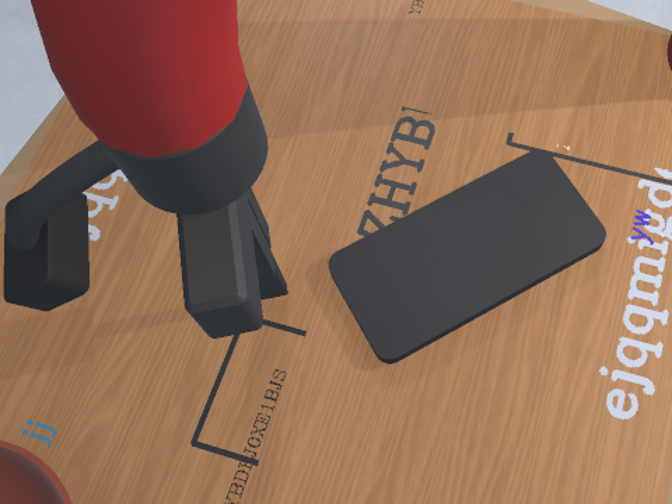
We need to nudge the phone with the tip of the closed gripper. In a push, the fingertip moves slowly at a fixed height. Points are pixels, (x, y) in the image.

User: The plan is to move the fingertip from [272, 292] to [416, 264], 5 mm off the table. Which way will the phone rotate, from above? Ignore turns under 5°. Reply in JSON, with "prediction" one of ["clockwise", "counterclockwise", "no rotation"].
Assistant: {"prediction": "no rotation"}
